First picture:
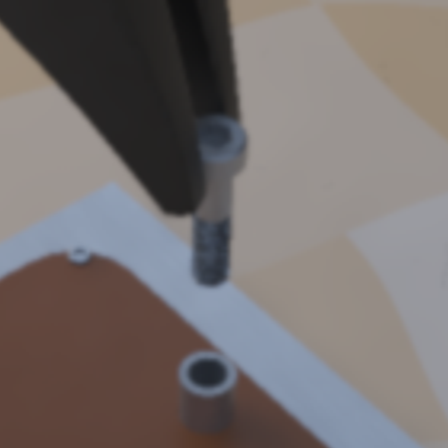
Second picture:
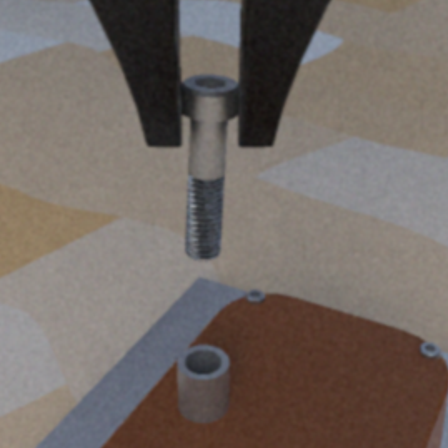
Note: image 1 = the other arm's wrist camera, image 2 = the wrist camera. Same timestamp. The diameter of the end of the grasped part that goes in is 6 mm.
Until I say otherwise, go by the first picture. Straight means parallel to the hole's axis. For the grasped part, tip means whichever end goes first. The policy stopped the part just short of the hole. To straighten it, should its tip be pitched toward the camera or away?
Its tip should be pitched toward the camera.
